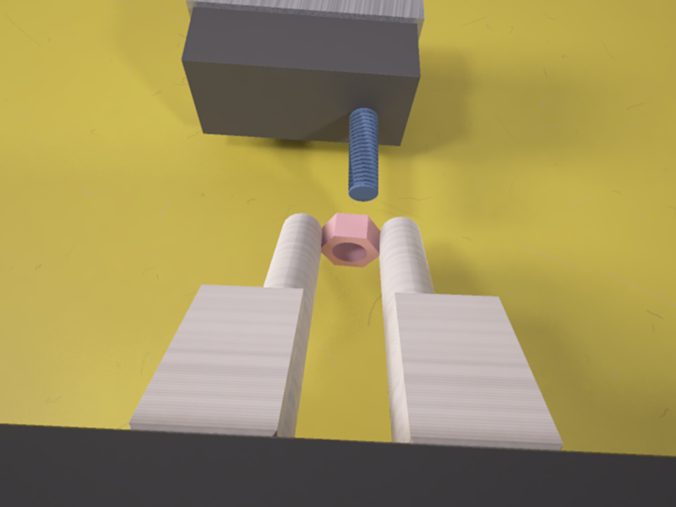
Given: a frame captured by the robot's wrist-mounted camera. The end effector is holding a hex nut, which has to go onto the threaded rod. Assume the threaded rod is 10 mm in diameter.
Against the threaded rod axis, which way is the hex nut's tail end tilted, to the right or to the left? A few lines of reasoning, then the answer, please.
Leading end at (351, 229)
10 mm back along its center line: (349, 256)
If it were straight, that would be at (351, 258)
The difference has a component of 2.2 px to the left
At about 3.36 px/mm, that's 2.2 / 3.36 = 0.7 mm
Its tail end leans asin(0.7 / 10) = 4° that way, so its leading end points to the right
Answer: left

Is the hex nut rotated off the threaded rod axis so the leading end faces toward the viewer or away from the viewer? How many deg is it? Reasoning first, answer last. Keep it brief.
If it were straight, the hex nut would be seen about 62° from end-on
It's seen about 54° from end-on
Its tail end leans 62 - 54 = 8° toward the viewer, so its leading end points away from the viewer
Answer: away, 8 degrees

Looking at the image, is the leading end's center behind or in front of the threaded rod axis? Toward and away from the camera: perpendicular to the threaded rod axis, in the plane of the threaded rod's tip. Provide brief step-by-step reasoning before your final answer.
Leading end at (351, 229), threaded rod at (363, 194)
Gap along the axis ≈ 12.1 mm
Pushed straight on, it lands at (352, 195)
Its miss has a component of 1.6 px away from the viewer
Scale that way ≈ 1.7 px/mm
Offset = 1.6 / 1.7 = 0.9 mm
Answer: behind
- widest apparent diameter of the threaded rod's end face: 30 px
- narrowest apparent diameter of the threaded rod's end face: 16 px
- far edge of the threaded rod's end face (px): (363, 202)
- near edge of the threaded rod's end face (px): (363, 185)
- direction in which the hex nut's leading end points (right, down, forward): [0.10, -0.84, 0.54]
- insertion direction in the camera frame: [0.03, -0.90, 0.43]
